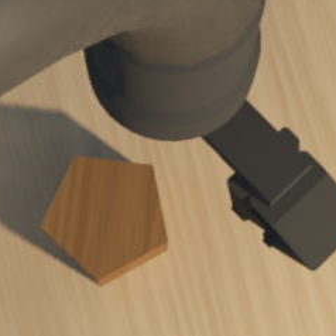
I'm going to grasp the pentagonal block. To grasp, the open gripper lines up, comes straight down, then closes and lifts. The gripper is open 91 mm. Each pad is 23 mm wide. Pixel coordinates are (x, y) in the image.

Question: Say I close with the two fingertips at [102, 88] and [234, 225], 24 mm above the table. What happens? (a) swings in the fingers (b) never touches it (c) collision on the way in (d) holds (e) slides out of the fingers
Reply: e
